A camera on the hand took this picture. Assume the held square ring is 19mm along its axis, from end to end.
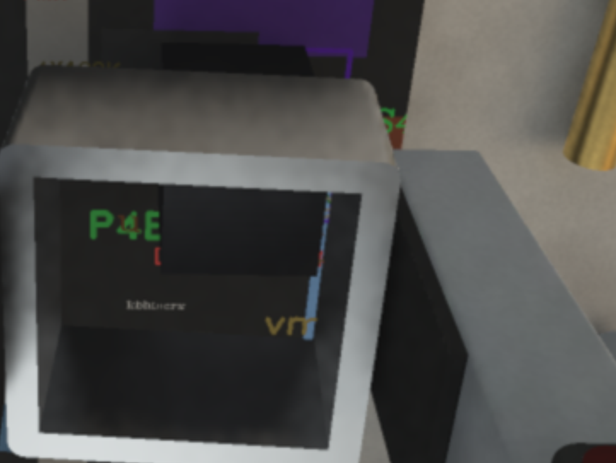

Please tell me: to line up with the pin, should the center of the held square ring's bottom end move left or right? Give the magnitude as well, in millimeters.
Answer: right, 5.9 mm
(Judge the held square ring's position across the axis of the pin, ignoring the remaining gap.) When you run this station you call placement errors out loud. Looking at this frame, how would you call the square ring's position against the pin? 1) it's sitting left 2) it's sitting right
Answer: 1
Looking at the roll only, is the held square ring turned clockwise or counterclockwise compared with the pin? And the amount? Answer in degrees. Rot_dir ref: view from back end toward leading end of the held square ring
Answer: 0 deg
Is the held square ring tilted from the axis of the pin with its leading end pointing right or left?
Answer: right
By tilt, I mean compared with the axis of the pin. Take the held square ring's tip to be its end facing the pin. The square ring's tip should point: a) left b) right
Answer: a
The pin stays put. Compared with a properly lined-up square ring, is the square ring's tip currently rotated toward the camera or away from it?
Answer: The tip is rotated 3° away from the camera.
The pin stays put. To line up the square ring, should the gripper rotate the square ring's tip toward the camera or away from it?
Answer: Rotate the tip 3° toward the camera.
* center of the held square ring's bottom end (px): (193, 222)
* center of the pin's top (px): (244, 207)
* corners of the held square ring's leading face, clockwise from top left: (28, 62), (376, 78), (339, 363), (34, 346)
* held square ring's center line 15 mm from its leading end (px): (190, 297)
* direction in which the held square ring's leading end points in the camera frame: [0.06, -0.47, 0.88]
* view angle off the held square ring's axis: 30 deg
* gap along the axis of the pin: 2.9 mm
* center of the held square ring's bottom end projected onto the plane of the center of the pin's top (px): (192, 208)
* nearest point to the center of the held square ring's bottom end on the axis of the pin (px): (246, 221)
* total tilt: 4 deg
